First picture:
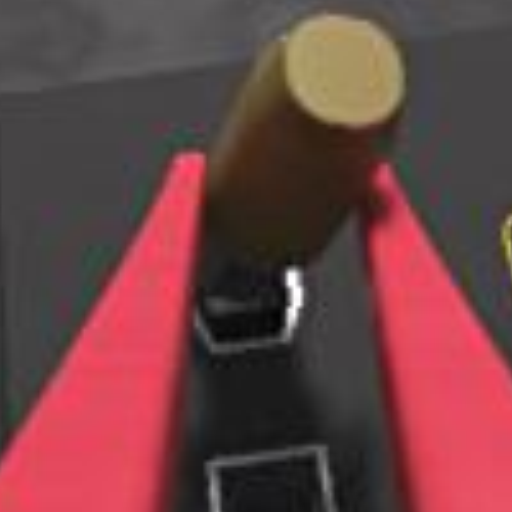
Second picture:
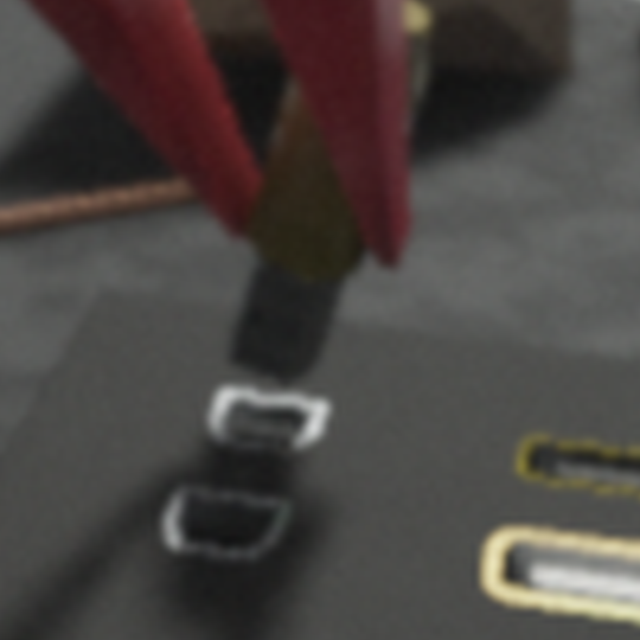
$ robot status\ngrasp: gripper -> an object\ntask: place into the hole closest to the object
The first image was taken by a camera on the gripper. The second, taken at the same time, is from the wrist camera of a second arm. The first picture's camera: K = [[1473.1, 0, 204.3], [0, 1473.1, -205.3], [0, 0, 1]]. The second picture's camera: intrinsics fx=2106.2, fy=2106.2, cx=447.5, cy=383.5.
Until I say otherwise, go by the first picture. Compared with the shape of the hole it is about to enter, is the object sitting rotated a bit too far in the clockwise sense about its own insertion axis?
Yes
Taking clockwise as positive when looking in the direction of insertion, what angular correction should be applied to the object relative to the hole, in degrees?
-8.2°
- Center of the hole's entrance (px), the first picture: x=243, y=295
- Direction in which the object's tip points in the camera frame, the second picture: [-0.31, 0.82, 0.49]
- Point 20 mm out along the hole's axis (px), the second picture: x=274, y=230
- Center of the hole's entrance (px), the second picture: x=265, y=422
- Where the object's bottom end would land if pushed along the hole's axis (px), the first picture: x=240, y=283
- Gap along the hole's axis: 6.1 mm
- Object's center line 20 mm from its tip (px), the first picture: x=290, y=166
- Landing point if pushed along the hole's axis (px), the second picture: x=266, y=415
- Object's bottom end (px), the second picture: x=269, y=359
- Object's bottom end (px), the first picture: x=238, y=260
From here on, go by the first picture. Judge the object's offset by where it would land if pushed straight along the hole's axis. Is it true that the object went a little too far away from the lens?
Yes
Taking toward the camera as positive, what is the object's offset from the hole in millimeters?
-1.1 mm
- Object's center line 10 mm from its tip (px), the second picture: x=298, y=268
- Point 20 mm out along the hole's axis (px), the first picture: x=236, y=216
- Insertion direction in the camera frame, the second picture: [-0.08, 0.87, 0.49]
